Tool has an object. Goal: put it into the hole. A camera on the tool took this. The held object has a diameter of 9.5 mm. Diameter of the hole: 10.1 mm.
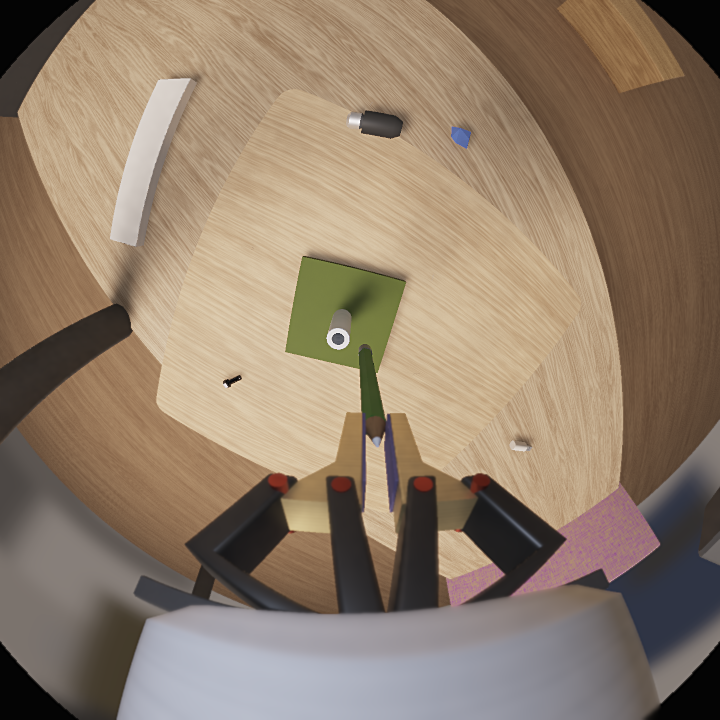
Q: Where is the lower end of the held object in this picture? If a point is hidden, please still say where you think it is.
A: (364, 350)
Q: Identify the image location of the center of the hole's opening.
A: (338, 339)
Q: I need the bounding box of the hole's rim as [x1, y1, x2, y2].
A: [331, 332, 344, 345]
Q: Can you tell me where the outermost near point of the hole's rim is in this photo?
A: (338, 332)
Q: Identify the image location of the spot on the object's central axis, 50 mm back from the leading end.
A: (367, 371)
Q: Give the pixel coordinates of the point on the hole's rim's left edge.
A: (331, 338)
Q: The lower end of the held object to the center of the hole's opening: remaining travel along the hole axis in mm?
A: 15.9 mm
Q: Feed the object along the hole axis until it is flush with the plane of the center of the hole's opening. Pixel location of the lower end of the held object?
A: (364, 341)
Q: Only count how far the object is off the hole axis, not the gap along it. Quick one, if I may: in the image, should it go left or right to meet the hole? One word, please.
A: left
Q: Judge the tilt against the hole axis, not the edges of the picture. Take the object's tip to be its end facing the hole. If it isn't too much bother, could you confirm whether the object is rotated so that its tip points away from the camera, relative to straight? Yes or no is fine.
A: Yes
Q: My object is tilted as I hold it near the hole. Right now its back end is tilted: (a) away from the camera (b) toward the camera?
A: b
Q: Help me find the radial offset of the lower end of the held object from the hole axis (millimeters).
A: 20.4 mm
